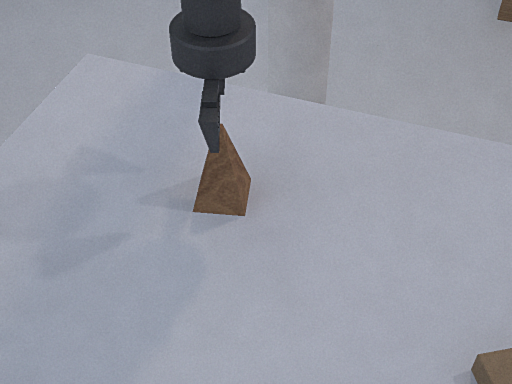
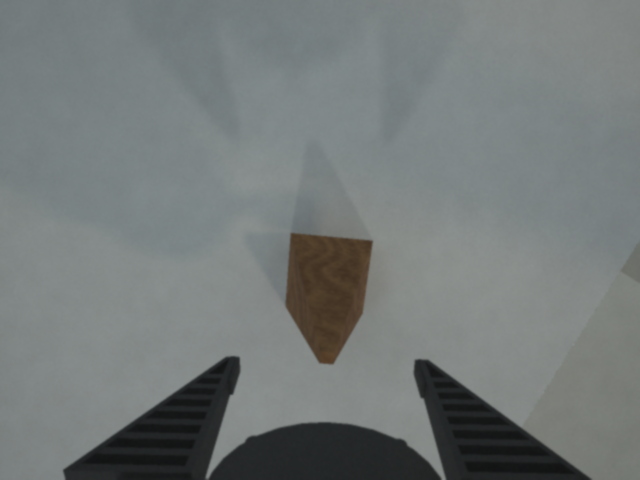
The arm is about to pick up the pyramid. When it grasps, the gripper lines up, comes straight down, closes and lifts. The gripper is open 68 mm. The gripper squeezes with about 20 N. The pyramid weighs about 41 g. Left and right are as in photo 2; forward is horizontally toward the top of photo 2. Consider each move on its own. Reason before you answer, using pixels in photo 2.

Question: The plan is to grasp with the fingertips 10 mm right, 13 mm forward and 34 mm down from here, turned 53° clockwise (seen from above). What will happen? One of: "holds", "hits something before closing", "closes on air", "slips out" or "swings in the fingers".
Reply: Open fingertips: [303, 239] and [389, 348]
Their height above the table: 54 mm
Way in: clear.
The fingers overlap it by 4 mm from their tips.
They meet a corner or a slope.
That's too steep for friction to hold.
Answer: slips out

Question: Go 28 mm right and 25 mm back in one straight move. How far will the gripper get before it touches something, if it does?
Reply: Path of the gripper's tip: [326, 365] to [395, 416]
Height above the table: 87 mm to 87 mm
Nothing is in the way.
Answer: All the way

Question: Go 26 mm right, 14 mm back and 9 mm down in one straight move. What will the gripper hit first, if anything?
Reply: Path of the gripper's tip: [326, 365] to [387, 380]
Height above the table: 87 mm to 78 mm
Nothing is in the way.
Answer: Nothing

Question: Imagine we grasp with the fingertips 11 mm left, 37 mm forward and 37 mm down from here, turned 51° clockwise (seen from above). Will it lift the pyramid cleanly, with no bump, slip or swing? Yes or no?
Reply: Open fingertips: [250, 185] and [348, 297]
Their height above the table: 50 mm
Way in: a finger hits the pyramid at [347, 315].
Answer: No

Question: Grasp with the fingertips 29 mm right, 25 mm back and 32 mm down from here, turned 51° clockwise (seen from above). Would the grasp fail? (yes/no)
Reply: Open fingertips: [343, 319] and [427, 413]
Their height above the table: 55 mm
Way in: a finger hits the pyramid at [334, 350].
Answer: yes

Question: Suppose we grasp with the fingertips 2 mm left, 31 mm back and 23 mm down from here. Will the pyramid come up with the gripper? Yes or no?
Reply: Open fingertips: [249, 390] and [395, 393]
Their height above the table: 65 mm
Way in: clear.
Between the pads: nothing. They close 20 mm to the side of it.
Answer: No

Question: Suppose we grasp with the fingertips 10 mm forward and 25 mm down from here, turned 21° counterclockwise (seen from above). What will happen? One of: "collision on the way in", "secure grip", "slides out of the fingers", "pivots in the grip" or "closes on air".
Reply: Open fingertips: [256, 334] and [401, 286]
Their height above the table: 63 mm
Way in: clear.
The fingers overlap it by 10 mm from their tips.
They meet a corner or a slope.
That's too steep for friction to hold.
Answer: slides out of the fingers
